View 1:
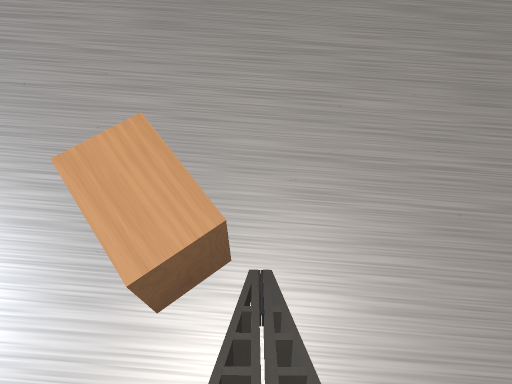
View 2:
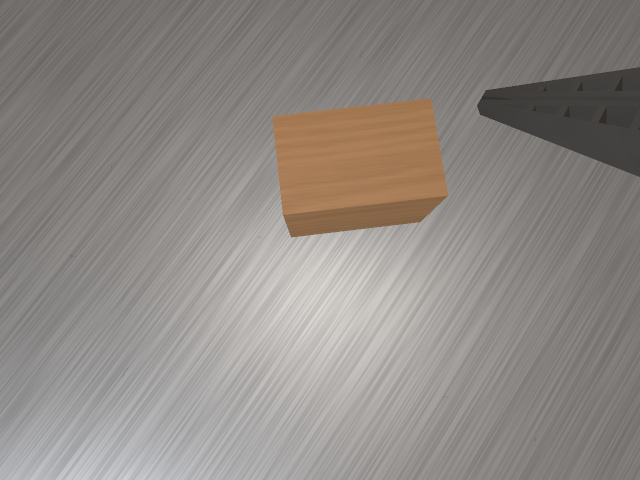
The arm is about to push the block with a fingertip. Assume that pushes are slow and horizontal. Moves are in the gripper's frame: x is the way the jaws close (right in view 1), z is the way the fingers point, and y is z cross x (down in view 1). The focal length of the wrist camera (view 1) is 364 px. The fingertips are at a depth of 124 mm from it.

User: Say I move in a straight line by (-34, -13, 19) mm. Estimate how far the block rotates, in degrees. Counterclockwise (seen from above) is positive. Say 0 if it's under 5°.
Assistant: 0

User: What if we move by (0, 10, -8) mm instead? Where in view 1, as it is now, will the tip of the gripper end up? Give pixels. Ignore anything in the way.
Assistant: (259, 316)

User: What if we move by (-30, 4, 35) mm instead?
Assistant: (188, 231)

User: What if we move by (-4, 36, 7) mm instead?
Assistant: (248, 335)

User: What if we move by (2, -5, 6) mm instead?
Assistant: (265, 253)
